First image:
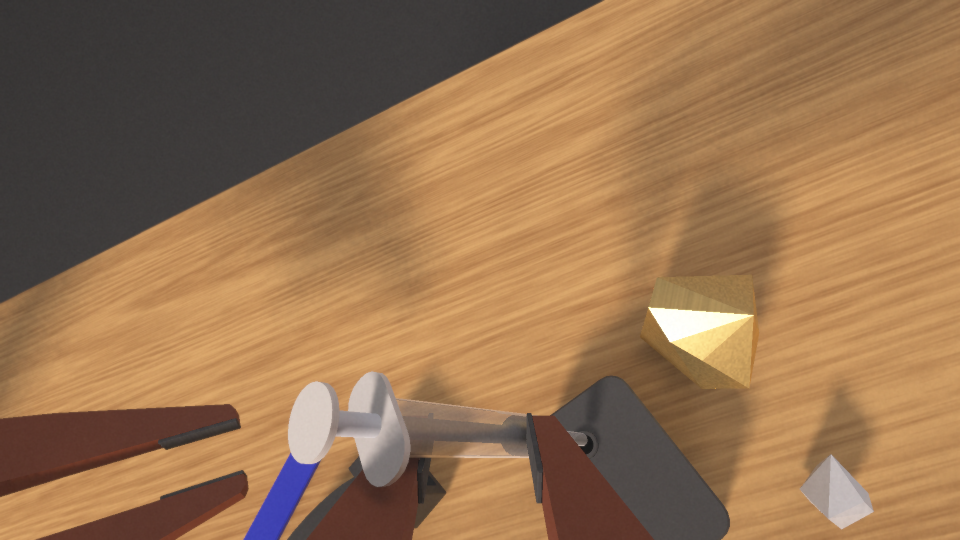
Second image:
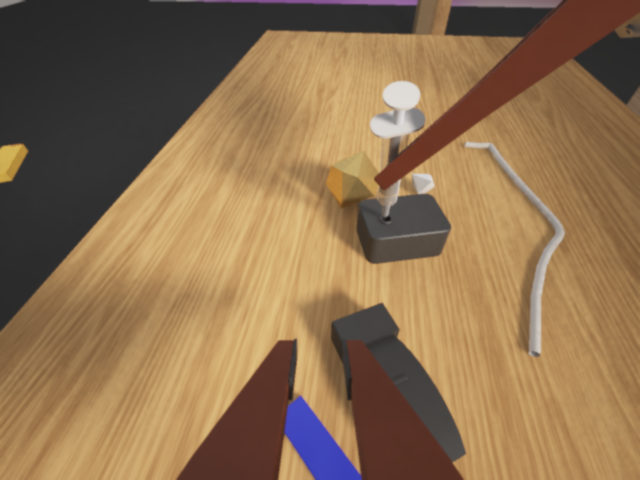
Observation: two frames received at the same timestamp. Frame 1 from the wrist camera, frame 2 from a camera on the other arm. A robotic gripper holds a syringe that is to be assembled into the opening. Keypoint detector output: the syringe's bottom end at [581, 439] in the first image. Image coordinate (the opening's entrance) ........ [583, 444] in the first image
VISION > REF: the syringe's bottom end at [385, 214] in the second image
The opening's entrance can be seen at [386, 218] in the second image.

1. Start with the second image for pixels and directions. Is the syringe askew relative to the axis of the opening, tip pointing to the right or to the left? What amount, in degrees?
Right, 1°

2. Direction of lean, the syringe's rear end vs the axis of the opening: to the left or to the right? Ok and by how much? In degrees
Left, 1°

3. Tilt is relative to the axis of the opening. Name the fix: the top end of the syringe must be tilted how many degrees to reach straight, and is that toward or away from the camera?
20 degrees away from the camera

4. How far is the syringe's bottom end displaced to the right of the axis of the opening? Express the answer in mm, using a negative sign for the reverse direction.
-1.3

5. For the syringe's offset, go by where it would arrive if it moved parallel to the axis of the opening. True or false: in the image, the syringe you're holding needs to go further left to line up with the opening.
False
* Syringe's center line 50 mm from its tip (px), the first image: [488, 433]
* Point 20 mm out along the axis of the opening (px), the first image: [573, 439]
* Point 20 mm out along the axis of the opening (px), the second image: [390, 195]
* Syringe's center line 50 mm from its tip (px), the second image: [390, 171]
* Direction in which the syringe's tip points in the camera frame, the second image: [0.12, 0.40, 0.91]
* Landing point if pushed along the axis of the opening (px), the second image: [384, 217]
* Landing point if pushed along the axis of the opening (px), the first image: [583, 440]

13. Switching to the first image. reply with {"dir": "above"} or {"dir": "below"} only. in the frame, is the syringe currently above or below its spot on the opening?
{"dir": "above"}
